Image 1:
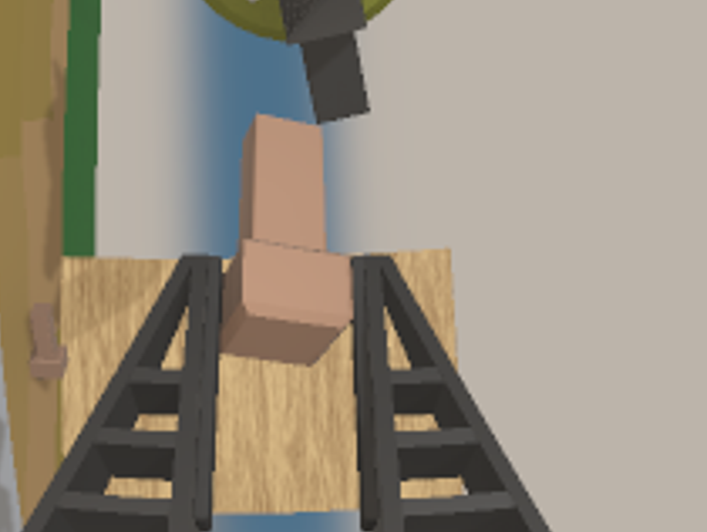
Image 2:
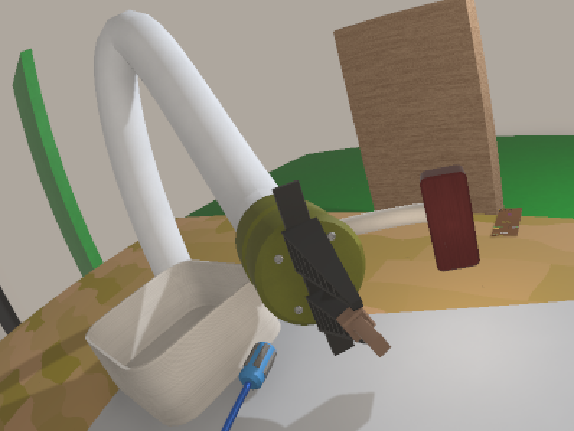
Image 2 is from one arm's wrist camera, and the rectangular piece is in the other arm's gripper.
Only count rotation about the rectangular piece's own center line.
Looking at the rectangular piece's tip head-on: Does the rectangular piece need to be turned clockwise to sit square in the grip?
yes
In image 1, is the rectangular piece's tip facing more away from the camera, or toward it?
away
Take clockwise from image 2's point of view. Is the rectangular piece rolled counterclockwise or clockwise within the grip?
counterclockwise
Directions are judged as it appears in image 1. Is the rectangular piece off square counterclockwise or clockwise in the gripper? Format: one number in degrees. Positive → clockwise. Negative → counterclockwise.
18
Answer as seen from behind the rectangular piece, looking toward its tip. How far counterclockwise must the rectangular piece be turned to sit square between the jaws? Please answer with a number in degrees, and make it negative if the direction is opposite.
18
